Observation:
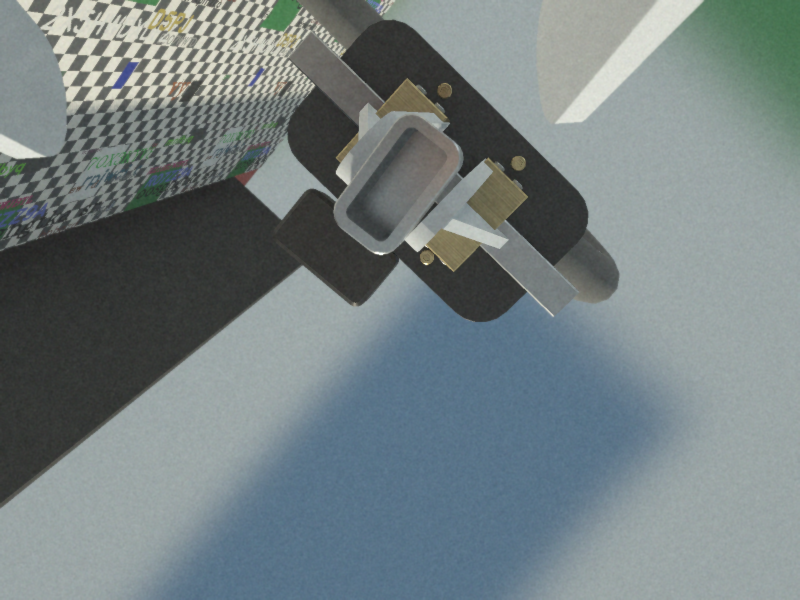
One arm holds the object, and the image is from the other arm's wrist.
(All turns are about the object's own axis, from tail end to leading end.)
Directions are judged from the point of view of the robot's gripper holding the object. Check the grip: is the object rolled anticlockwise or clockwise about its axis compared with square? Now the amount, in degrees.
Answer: Clockwise, 6°
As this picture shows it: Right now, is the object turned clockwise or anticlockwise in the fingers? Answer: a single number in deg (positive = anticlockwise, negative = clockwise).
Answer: 6
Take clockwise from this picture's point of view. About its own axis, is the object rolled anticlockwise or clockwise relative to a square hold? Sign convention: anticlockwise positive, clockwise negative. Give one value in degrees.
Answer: 6
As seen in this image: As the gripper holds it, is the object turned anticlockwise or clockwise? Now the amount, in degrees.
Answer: Anticlockwise, 6°
